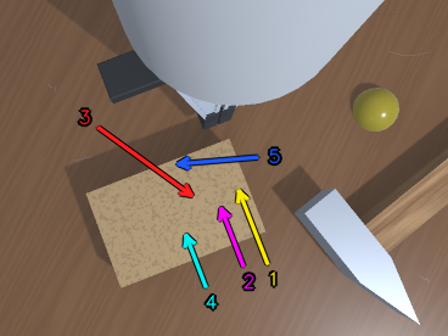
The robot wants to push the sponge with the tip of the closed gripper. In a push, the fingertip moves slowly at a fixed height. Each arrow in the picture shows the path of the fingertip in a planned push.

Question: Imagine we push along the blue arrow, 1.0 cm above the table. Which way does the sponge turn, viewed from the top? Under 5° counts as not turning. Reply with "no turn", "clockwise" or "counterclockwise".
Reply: counterclockwise
